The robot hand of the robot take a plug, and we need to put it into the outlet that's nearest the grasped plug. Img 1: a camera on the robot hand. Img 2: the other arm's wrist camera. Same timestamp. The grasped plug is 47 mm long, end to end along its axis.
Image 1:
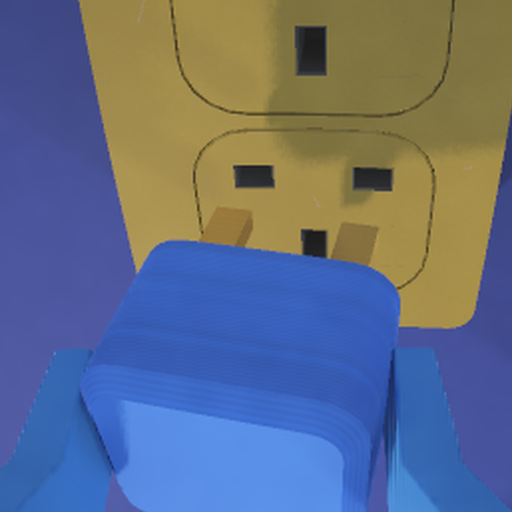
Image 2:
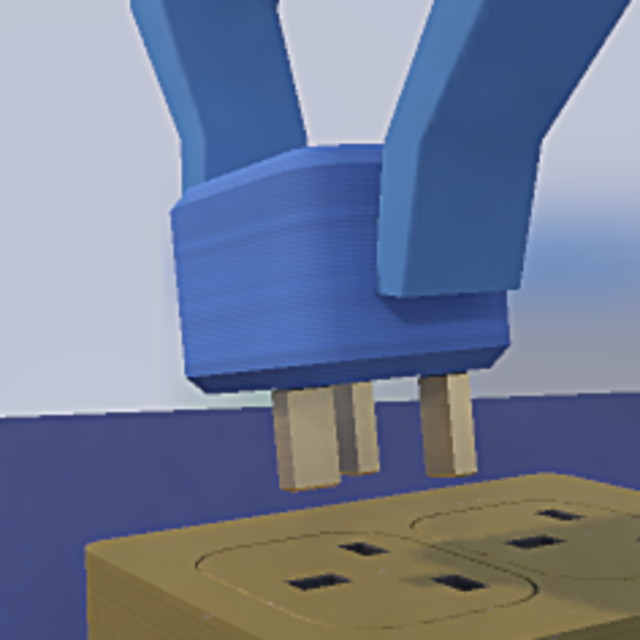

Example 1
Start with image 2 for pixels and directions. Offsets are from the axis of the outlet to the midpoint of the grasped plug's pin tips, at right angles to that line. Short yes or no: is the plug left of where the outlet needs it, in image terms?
Yes

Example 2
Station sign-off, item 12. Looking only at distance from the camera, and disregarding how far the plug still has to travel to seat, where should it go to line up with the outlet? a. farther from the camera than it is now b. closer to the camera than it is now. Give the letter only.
b

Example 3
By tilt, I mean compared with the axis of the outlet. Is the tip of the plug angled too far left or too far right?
Too far right

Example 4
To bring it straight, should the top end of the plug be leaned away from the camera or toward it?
Lean it 7 degrees toward the camera.
